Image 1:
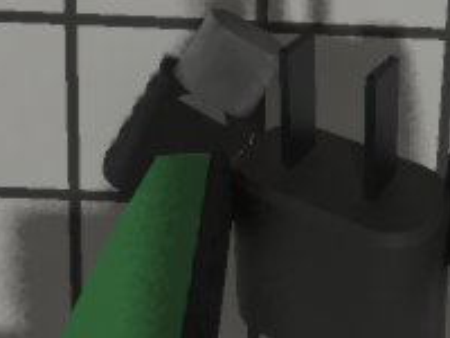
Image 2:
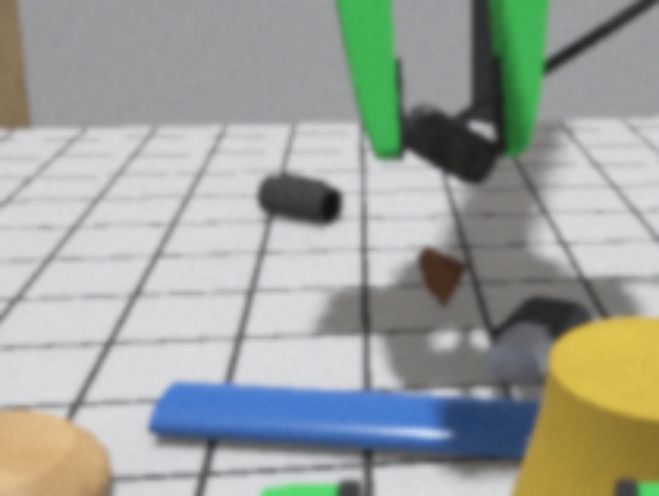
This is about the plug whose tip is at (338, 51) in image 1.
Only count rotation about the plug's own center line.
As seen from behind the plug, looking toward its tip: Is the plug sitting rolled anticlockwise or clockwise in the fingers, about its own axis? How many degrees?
31° anticlockwise
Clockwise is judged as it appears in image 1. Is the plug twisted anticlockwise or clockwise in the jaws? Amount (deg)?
31° clockwise
